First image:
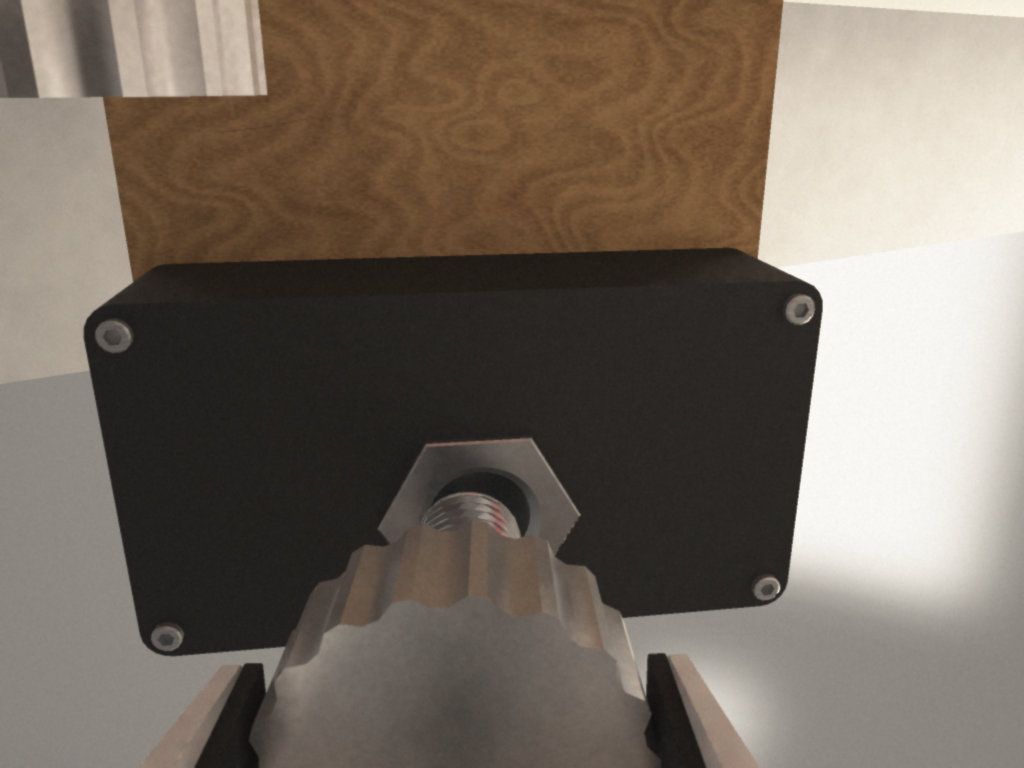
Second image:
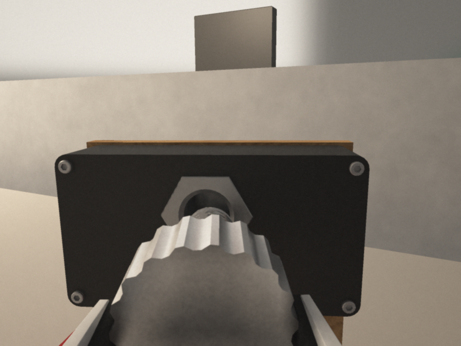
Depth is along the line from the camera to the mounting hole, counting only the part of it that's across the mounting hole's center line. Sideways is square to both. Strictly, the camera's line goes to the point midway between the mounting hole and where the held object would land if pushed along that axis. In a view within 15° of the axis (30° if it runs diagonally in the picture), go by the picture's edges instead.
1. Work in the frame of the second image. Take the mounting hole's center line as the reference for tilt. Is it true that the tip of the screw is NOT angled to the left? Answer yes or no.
no
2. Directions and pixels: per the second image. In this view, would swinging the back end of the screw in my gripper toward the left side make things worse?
No
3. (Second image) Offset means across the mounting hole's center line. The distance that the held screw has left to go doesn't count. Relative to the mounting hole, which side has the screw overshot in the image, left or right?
Right
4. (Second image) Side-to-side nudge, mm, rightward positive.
-3.8 mm
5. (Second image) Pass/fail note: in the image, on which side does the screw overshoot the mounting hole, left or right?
Right
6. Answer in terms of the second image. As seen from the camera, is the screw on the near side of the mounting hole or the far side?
far
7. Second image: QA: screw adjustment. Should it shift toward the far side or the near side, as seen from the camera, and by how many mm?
Near side, 0.8 mm
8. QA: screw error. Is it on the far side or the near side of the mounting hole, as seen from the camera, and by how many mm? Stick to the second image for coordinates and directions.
Far side, 0.8 mm
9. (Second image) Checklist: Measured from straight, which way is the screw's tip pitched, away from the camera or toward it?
The tip is pitched 2° toward the camera.
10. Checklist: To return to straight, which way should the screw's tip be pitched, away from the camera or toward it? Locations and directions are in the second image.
The tip should be pitched 2° away from the camera.
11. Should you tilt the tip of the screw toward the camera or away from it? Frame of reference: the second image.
away
